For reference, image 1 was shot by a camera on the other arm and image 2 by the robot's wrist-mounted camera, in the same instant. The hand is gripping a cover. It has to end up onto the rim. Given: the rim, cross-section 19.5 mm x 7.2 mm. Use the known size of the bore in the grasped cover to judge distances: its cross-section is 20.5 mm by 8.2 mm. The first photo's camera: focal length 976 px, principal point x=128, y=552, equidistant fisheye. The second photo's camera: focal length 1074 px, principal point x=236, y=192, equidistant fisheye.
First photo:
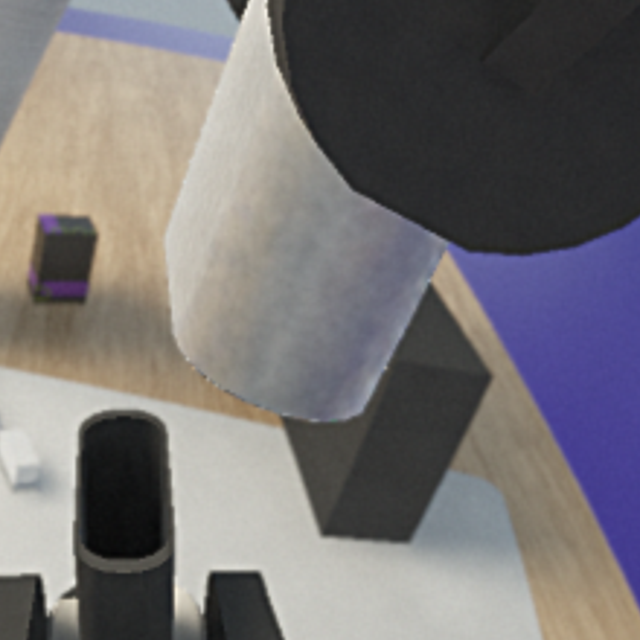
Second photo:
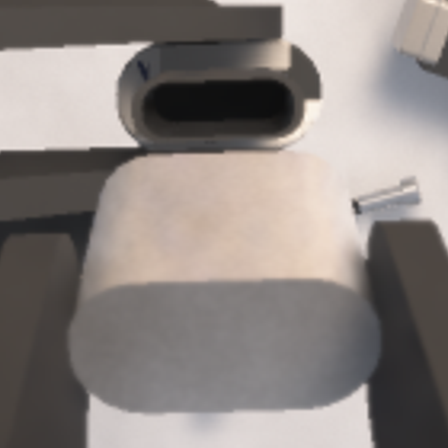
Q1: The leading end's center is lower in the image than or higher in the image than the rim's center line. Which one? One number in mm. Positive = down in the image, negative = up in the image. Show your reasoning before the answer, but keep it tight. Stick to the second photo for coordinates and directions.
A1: Leading end at x=224, y=210, rim at x=218, y=108
Gap along the axis ≈ 14.1 mm
Pushed straight on, it lands at x=224, y=189
Its miss has a component of 80.7 px down in the image
Scale that way ≈ 8.87 px/mm
Offset = 80.7 / 8.87 = 9.1 mm
So: +9.1

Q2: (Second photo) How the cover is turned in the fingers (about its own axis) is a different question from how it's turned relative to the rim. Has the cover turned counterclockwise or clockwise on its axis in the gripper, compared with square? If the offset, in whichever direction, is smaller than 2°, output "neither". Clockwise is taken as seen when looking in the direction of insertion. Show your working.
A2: Across its leading end, its midline runs from x=100, y=213 to x=349, y=206
Square in the fingers, that would run from x=100, y=213 to x=349, y=206
So it's rolled about 0°
So: neither

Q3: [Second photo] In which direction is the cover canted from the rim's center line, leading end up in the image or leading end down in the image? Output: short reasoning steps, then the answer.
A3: Leading end at x=224, y=210
20 mm back along its center line: x=224, y=318
If it were straight, that would be at x=224, y=251
The difference has a component of 69.5 px down in the image
At about 11.8 px/mm, that's 69.5 / 11.8 = 5.9 mm
Its rear end leans asin(5.9 / 20) = 17° that way, so its leading end points up in the image
So: Up
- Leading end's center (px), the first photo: x=258, y=310
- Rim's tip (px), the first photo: x=123, y=481
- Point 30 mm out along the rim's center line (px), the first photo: x=116, y=78
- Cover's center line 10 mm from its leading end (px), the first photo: x=314, y=178
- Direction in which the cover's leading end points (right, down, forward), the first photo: [-0.28, 0.70, 0.65]
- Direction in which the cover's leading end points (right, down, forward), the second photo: [-0.01, -0.44, 0.90]
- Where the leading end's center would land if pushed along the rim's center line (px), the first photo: x=245, y=477
